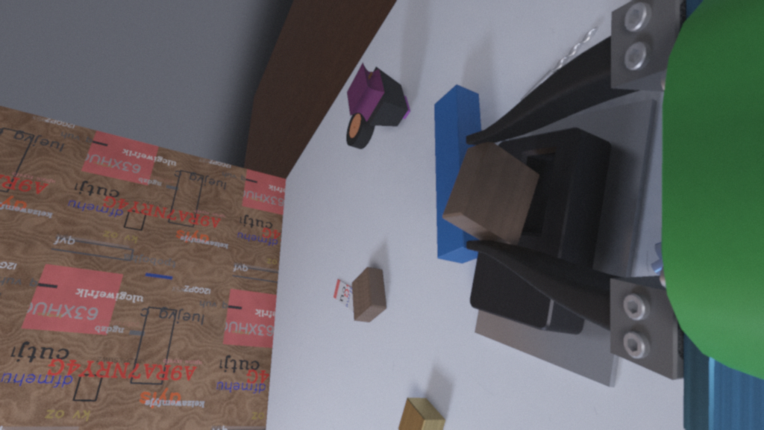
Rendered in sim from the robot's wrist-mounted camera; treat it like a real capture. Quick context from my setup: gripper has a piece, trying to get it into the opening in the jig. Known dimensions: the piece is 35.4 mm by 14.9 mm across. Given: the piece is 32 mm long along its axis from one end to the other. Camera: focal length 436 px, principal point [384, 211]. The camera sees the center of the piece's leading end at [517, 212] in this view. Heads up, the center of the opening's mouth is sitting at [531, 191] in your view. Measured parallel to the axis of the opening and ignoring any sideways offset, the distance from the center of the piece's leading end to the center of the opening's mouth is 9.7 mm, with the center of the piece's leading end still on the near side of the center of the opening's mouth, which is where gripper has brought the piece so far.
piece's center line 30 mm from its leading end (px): [467, 180]
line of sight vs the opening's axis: 46°
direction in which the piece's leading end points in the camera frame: [0.82, 0.45, 0.36]
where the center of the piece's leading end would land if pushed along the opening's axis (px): [533, 217]
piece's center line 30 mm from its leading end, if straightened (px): [465, 197]
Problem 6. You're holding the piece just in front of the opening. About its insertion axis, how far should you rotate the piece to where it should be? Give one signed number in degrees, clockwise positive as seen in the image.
+5°
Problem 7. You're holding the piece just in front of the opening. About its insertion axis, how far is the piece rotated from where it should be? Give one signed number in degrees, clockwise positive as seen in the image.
-5°
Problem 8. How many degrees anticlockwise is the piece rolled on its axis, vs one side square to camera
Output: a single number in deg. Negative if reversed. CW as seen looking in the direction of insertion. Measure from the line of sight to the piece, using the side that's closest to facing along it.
27
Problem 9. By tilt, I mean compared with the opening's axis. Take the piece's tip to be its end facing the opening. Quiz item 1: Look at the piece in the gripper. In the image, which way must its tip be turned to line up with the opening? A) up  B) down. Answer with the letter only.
A
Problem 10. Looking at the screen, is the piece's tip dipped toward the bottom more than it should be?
Yes
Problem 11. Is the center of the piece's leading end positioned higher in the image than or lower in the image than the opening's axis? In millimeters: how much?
lower, 10.9 mm
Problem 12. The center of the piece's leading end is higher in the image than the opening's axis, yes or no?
no
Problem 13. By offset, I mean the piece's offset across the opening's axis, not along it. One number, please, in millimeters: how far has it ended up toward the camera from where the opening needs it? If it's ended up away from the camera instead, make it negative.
+6.4 mm
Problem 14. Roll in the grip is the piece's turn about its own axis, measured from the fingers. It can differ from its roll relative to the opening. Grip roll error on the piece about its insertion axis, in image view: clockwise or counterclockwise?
counterclockwise
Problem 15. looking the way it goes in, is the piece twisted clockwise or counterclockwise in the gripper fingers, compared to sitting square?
counterclockwise
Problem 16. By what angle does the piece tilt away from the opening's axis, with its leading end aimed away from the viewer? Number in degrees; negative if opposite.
-6
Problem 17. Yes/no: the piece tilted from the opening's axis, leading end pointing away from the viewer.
no
